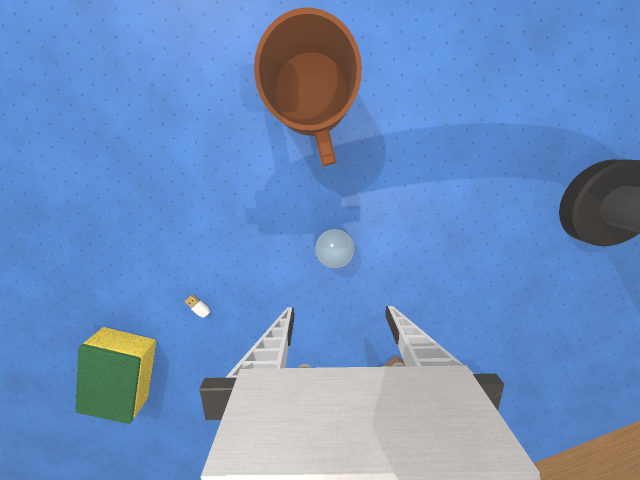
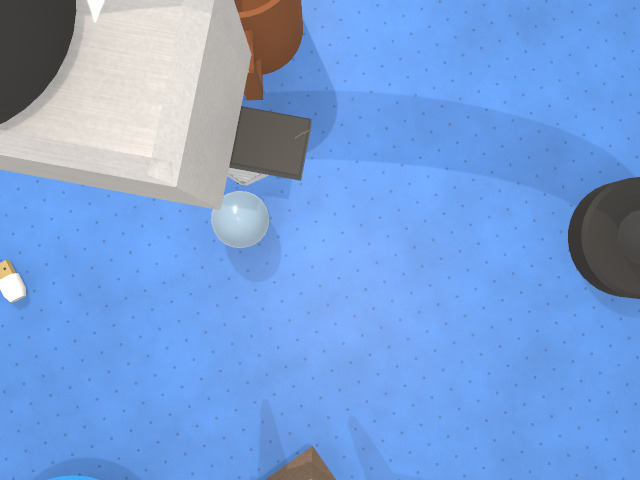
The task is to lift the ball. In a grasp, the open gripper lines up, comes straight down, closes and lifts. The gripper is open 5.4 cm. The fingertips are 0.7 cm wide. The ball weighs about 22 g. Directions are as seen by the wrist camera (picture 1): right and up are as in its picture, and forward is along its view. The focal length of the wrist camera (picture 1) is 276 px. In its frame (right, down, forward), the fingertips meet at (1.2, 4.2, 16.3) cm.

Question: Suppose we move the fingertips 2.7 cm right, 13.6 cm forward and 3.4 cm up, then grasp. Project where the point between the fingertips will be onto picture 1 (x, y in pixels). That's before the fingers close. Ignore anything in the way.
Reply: (355, 248)

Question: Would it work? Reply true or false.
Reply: false
